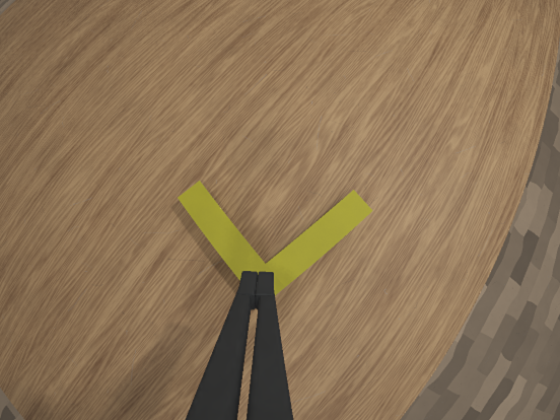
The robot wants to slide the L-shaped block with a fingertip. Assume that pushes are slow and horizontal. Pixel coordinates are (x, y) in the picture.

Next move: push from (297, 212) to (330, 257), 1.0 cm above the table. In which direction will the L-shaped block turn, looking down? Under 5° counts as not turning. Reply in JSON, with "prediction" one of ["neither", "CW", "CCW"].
{"prediction": "CW"}

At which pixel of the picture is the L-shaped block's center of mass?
(270, 241)

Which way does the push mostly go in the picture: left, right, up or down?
down
